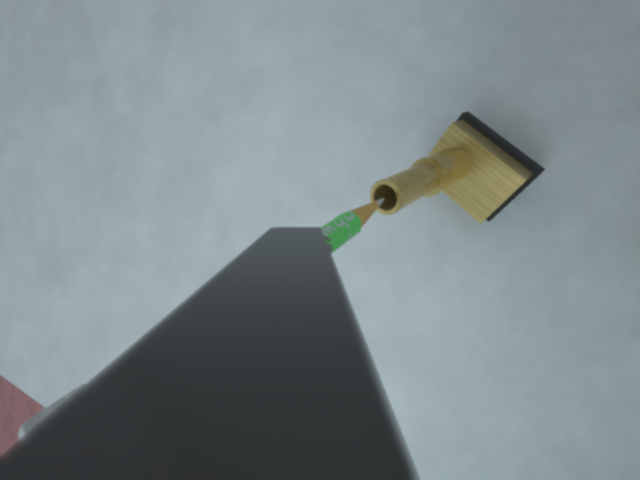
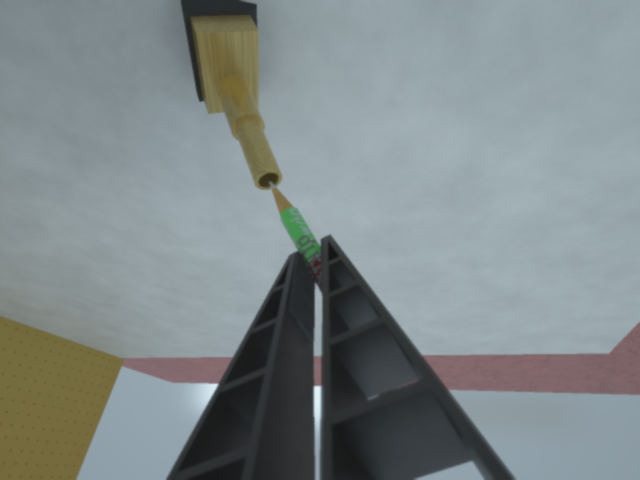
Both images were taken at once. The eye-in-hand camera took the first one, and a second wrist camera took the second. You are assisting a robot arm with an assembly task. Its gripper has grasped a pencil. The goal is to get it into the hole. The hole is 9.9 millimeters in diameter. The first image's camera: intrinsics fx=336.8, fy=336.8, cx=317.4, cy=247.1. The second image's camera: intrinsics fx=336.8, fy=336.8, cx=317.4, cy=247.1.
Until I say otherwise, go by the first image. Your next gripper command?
Swing the pencil's back end 6° toward the top of the picture and 4° to the near side, pivoting on its leading end. Then guide it straight in.
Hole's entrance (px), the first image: [384, 197]
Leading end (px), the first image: [383, 199]
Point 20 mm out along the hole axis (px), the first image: [354, 212]
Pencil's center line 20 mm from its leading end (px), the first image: [353, 220]
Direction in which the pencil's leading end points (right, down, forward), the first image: [0.63, -0.45, 0.63]
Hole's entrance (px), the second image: [268, 180]
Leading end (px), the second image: [270, 182]
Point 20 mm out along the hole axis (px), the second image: [281, 213]
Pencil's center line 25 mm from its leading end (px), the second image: [292, 220]
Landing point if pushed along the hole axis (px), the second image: [269, 180]
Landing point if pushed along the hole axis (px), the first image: [384, 198]
